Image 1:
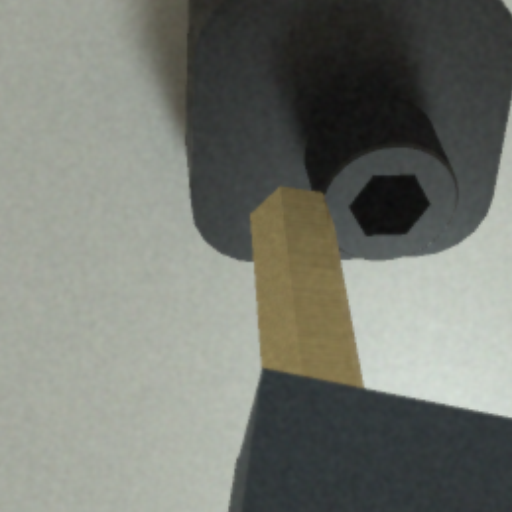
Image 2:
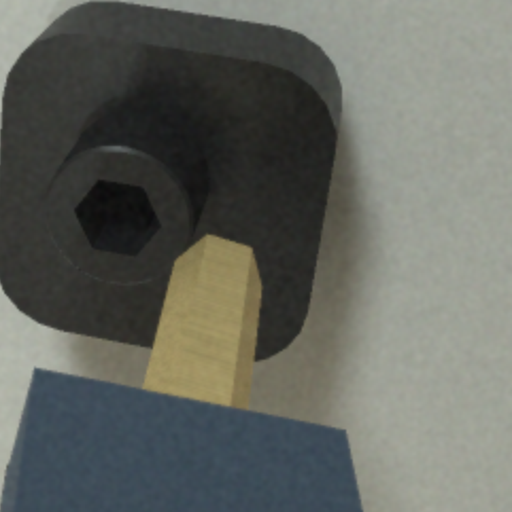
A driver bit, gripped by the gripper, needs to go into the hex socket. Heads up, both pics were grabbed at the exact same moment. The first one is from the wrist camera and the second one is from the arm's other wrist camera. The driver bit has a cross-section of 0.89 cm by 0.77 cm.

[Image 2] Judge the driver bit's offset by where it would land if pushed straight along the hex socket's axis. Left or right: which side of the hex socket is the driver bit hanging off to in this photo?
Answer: right

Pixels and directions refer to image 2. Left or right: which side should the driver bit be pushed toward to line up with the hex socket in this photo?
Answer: left

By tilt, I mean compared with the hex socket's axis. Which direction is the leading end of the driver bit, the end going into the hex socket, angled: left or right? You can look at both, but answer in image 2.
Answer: left

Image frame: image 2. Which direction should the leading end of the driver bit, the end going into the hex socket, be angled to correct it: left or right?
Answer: right

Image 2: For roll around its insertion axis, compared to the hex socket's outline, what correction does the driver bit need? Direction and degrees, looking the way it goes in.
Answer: Counterclockwise 9.5°

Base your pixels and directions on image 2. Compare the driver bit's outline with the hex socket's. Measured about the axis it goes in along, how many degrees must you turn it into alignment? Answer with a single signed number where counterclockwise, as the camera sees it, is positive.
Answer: +9.5 degrees
